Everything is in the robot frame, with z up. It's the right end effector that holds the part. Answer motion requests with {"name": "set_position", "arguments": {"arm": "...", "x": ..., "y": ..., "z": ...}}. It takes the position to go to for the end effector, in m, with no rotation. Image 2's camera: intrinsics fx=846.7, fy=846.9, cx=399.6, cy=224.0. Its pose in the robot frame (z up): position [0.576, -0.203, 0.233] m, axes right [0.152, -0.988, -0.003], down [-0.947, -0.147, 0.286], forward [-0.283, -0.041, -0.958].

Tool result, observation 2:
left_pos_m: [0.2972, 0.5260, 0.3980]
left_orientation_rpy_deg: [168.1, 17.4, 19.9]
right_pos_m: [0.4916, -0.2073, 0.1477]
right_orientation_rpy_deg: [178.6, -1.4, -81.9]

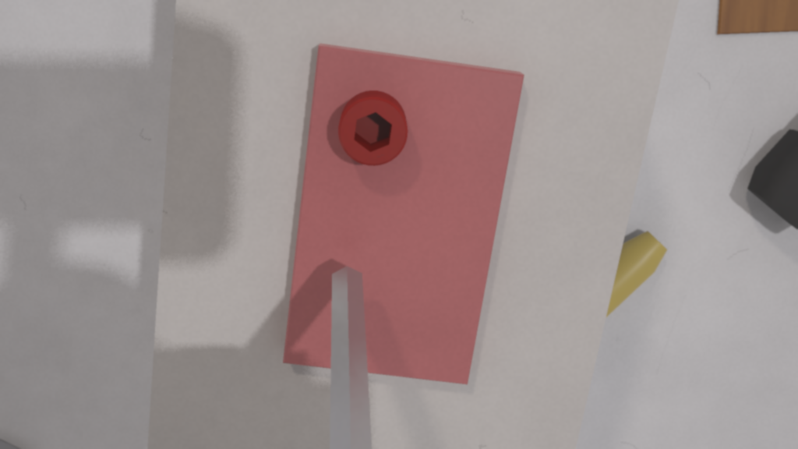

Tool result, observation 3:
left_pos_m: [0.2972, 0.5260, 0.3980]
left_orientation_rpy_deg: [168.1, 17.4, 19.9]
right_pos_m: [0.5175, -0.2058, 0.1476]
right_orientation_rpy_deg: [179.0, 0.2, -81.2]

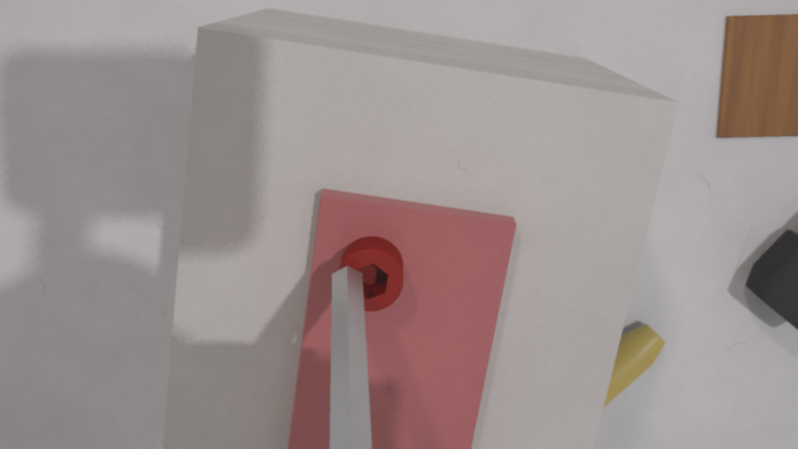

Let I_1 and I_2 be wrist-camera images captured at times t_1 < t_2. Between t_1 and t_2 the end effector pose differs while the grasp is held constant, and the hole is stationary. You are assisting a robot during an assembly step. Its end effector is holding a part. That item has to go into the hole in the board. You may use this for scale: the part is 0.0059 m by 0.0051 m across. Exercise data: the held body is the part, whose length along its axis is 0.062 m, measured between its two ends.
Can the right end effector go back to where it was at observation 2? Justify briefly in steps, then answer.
Now at [0.5175, -0.2058, 0.1476]
Move by [-0.0259, -0.0015, 0.0001]
x: 0.5175 - 0.0259 = 0.4916
y: -0.2058 - 0.0015 = -0.2073
z: 0.1476 + 0.0001 = 0.1477
Answer: {"name": "set_position", "arguments": {"arm": "right", "x": 0.4916, "y": -0.2073, "z": 0.1477}}
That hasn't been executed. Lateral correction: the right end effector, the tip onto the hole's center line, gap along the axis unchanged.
{"name": "set_position", "arguments": {"arm": "right", "x": 0.5172, "y": -0.2097, "z": 0.1476}}
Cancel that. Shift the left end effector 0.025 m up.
{"name": "set_position", "arguments": {"arm": "left", "x": 0.2972, "y": 0.5260, "z": 0.4230}}
